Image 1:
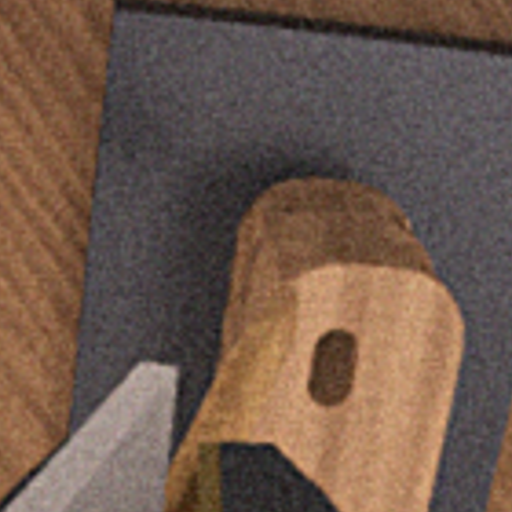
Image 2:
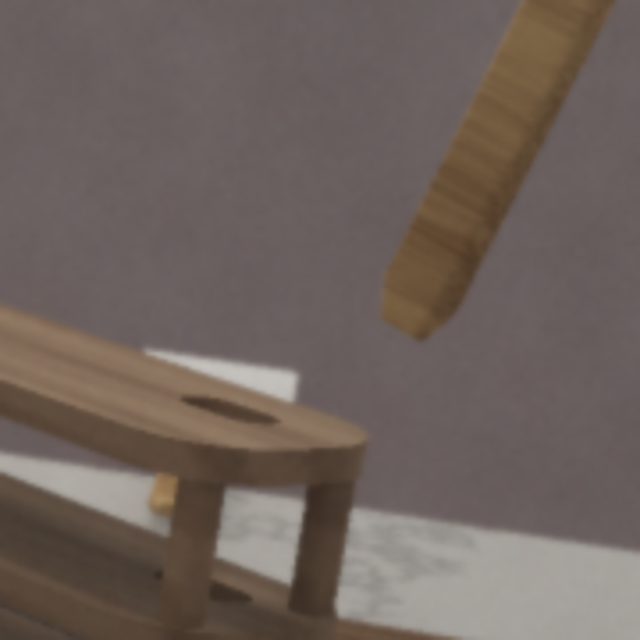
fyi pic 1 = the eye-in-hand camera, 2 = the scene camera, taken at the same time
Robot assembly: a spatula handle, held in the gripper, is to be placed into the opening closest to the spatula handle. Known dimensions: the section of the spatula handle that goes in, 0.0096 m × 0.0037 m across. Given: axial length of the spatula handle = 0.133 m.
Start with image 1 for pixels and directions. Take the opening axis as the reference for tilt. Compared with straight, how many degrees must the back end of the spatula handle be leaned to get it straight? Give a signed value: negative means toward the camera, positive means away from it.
+15.7°
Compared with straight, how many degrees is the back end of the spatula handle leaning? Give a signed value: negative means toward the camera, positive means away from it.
-15.7°
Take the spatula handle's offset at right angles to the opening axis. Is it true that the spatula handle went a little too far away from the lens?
No
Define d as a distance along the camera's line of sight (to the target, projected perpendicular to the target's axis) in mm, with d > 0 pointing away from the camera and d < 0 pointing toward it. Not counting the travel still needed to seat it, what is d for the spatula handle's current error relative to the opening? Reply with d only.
-16
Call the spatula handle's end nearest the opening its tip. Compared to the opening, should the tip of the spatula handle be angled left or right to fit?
Left.
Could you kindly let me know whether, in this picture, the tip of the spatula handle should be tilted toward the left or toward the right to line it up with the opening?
The tip should be tilted toward the left.
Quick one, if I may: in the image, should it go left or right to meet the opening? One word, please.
right
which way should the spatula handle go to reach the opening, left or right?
right
